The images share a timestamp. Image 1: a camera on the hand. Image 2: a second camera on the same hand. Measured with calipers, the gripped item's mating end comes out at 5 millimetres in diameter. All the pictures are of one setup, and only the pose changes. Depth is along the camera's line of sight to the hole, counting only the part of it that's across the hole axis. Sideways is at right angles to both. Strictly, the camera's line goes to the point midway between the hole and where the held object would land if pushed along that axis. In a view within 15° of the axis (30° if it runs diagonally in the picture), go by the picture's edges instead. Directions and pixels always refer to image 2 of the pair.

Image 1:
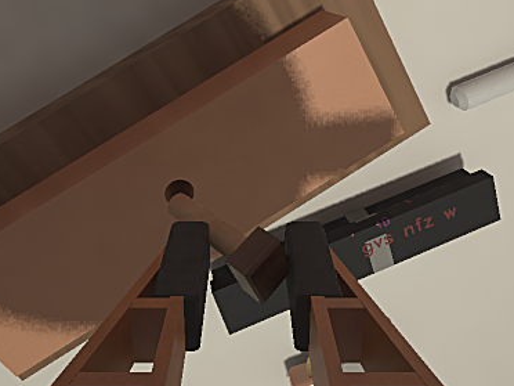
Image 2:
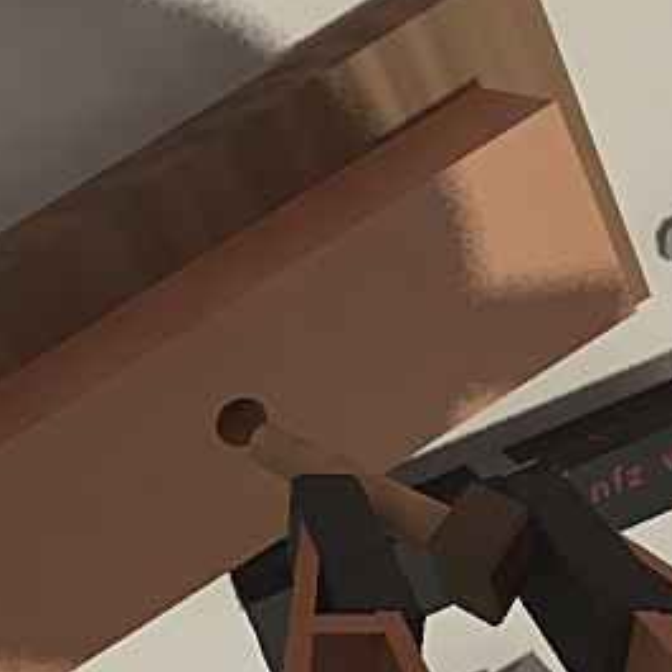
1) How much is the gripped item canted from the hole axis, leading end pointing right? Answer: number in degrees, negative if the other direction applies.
-24

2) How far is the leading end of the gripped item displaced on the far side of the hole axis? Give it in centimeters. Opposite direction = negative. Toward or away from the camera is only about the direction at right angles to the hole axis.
-0.22

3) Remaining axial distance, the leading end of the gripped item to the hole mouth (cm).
0.90 cm

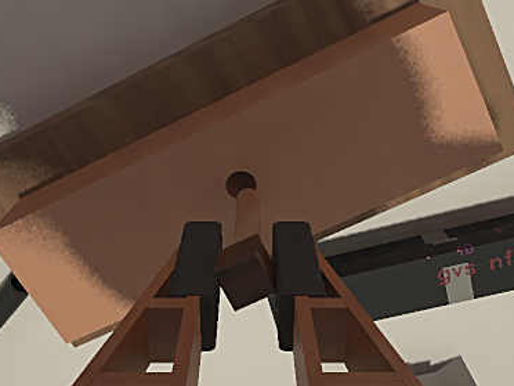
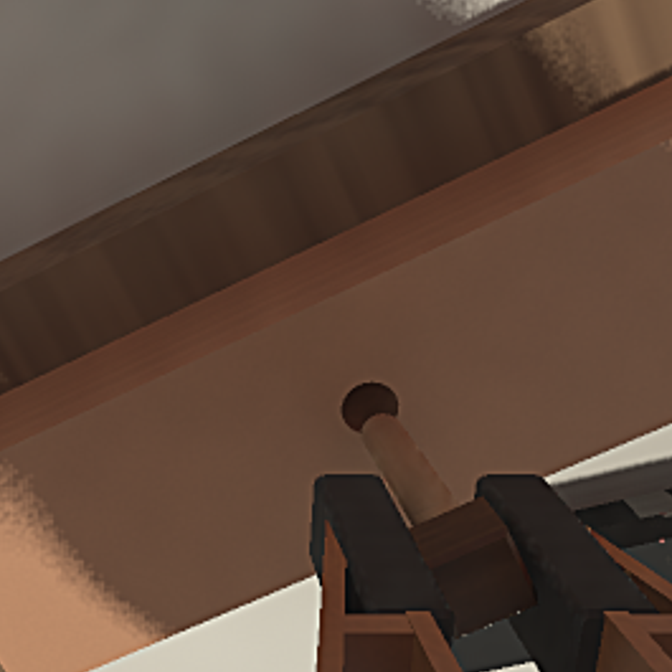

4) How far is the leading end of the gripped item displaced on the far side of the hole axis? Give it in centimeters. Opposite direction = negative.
0.35

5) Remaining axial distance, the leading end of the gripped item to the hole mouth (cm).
0.03 cm

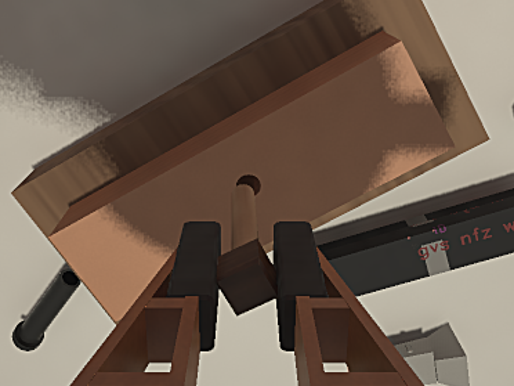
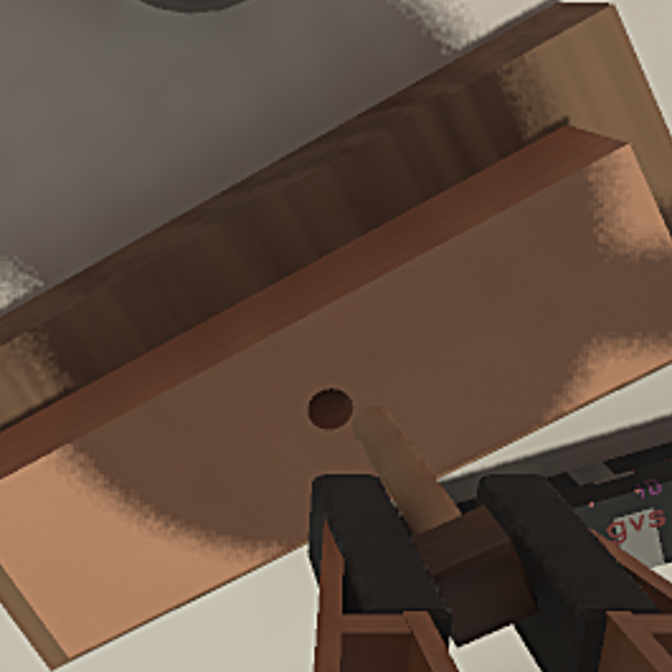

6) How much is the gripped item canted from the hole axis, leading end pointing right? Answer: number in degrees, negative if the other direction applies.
-2

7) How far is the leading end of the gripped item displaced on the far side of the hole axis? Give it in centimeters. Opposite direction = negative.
-0.98

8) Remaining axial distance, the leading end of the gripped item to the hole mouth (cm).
2.37 cm

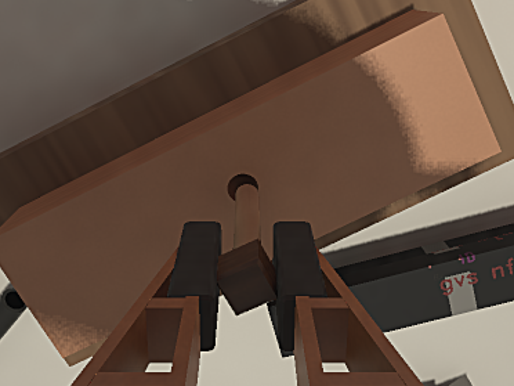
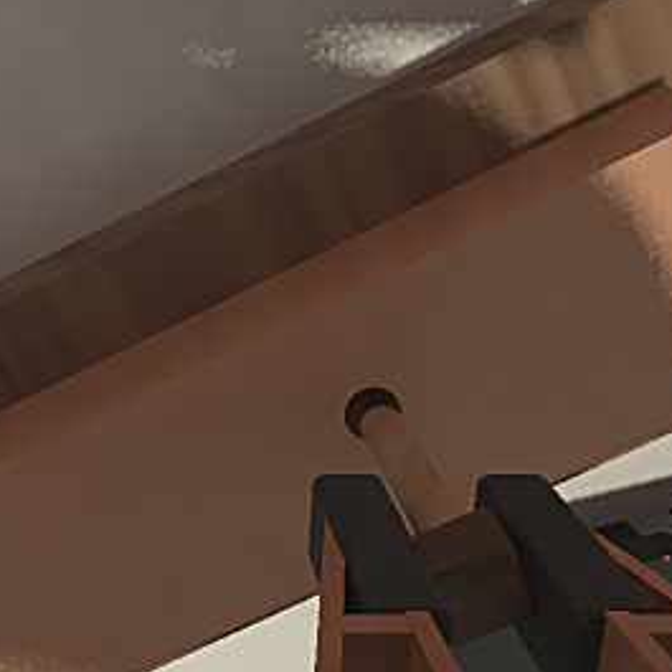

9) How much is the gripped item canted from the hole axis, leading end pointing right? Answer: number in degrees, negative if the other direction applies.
3

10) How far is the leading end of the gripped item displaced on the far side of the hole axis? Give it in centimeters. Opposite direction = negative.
0.16

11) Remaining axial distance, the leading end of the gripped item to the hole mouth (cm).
0.03 cm

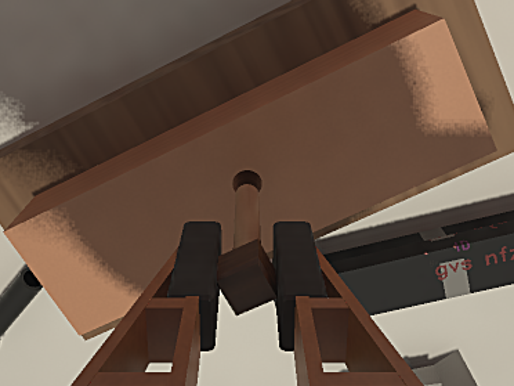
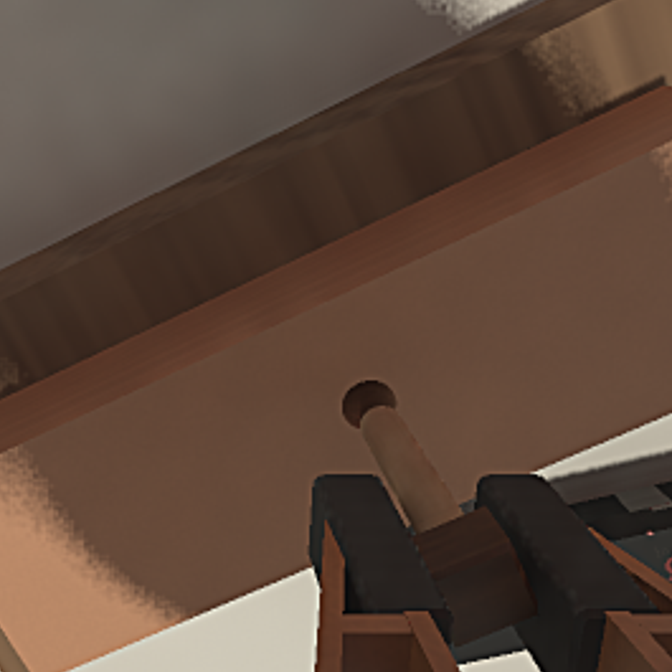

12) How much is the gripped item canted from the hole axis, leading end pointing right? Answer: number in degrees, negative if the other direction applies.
0

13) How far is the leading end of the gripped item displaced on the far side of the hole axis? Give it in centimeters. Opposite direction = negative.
0.00

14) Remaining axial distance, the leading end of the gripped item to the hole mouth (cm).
0.49 cm

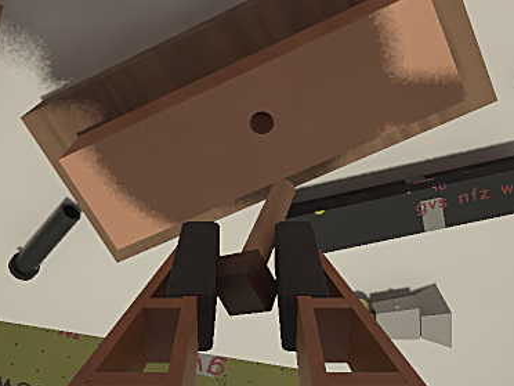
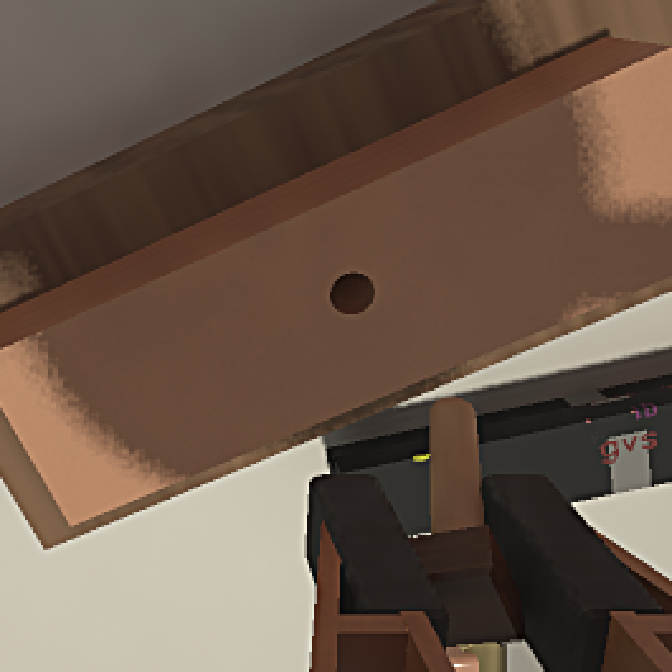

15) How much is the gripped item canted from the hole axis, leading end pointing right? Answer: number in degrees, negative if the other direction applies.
19

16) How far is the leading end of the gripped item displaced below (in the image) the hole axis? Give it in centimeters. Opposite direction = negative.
0.27

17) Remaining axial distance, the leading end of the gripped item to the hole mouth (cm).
3.08 cm
